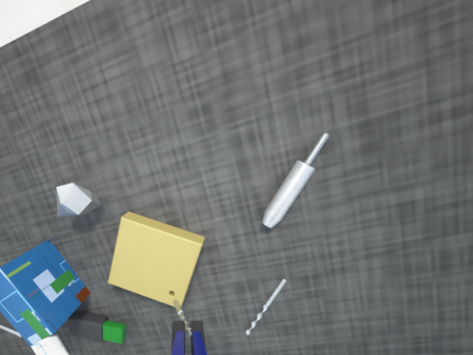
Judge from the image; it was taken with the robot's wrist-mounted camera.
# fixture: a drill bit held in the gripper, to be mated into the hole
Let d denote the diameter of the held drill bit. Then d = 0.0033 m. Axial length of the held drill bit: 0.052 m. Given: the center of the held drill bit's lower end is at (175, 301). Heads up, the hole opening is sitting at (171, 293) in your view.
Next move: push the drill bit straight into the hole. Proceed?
Not yet. Swing the drill bit's back end 13 deg left and 23 deg to the far side, pivoting on its leading end. Move the drill bit 4 mm left and 1 mm to the near side. Then slide it straight in.

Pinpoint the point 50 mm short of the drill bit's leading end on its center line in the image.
(189, 332)

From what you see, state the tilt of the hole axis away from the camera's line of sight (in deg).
34 deg

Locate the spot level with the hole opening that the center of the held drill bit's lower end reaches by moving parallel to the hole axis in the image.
(177, 297)

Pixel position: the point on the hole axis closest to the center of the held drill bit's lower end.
(169, 298)
